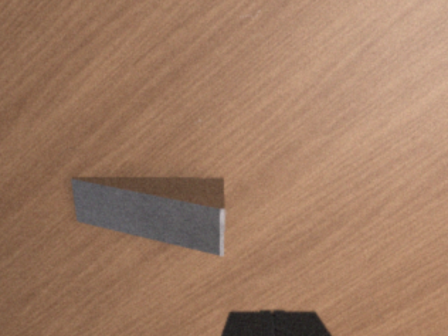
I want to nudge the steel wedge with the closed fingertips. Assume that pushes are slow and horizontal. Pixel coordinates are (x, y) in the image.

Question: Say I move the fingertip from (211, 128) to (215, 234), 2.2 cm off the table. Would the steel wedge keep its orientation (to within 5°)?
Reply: No
